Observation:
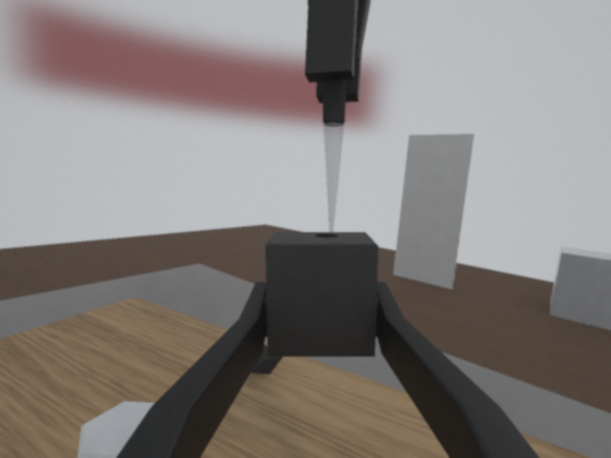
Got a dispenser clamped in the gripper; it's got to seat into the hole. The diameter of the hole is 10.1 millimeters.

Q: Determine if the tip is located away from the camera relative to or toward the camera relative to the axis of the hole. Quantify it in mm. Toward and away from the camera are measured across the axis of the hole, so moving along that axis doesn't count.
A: Unclear from this view: probably between 5.0 mm toward and 6.0 mm away. A closer look or another angle would help.
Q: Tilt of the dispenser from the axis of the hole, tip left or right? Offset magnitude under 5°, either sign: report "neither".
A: neither
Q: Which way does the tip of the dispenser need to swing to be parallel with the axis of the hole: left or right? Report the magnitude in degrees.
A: right, 1°
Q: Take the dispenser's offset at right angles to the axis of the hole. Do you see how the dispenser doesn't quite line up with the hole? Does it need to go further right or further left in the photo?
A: It needs to go further left.
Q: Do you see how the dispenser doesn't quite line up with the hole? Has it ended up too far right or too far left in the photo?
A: It's ended up too far right.
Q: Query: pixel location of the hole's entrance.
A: x=326, y=235
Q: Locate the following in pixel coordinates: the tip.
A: x=331, y=232
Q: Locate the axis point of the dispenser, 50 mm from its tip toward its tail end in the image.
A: x=334, y=107
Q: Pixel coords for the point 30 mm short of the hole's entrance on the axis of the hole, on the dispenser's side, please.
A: x=327, y=163
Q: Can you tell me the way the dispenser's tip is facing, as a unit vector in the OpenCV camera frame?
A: [-0.02, 0.99, 0.11]
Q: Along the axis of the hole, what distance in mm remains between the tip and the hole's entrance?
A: 1.8 mm
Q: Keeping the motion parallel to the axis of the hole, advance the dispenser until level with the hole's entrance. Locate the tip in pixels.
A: x=331, y=236
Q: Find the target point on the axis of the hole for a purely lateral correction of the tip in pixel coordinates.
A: x=326, y=231
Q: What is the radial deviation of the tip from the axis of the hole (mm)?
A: 3.2 mm
